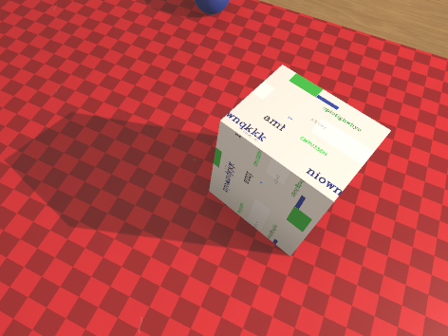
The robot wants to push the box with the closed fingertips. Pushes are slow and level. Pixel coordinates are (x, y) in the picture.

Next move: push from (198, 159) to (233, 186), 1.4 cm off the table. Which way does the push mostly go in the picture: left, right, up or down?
right

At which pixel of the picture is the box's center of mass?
(286, 165)

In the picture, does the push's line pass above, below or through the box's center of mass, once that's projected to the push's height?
Below it

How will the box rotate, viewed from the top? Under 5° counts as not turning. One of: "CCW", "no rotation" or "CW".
CCW
